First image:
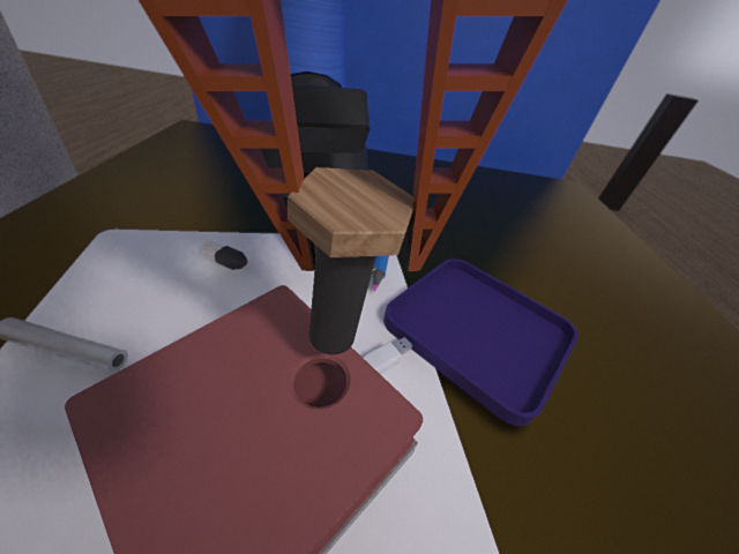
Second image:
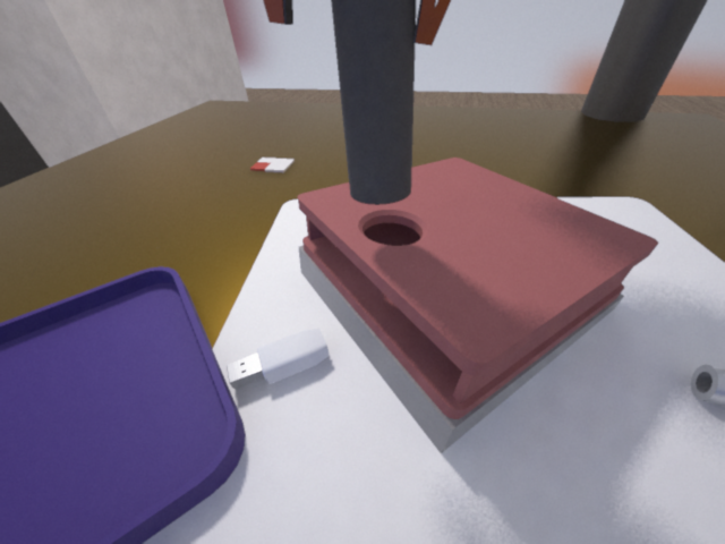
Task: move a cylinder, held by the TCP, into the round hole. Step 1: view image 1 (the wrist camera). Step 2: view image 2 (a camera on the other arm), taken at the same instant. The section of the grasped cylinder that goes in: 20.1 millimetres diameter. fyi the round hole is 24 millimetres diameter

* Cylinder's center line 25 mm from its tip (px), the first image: [338, 297]
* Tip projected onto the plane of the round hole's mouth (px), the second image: [377, 239]
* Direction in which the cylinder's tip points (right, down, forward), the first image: [-0.18, 0.70, 0.69]

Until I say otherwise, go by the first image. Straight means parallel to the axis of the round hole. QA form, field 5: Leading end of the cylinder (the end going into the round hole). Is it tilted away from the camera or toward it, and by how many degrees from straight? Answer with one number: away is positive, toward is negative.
2°

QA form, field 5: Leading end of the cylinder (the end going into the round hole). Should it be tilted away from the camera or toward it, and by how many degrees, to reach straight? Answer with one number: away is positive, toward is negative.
-2°
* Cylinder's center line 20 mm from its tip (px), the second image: [378, 126]
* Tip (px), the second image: [380, 191]

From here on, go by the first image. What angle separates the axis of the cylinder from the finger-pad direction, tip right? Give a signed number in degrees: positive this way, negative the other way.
-10
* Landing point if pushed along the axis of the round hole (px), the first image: [332, 358]
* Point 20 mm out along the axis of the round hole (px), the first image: [319, 355]
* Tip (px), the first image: [332, 334]

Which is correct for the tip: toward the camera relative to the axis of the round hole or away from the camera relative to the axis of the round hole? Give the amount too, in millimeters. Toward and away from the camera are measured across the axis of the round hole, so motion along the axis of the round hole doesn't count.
10.6 mm away
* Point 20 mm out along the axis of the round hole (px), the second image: [397, 176]
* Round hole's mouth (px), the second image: [392, 226]
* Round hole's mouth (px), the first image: [320, 379]
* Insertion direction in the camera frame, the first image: [-0.08, 0.72, 0.69]

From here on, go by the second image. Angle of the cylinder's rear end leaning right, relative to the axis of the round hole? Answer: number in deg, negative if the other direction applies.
-6
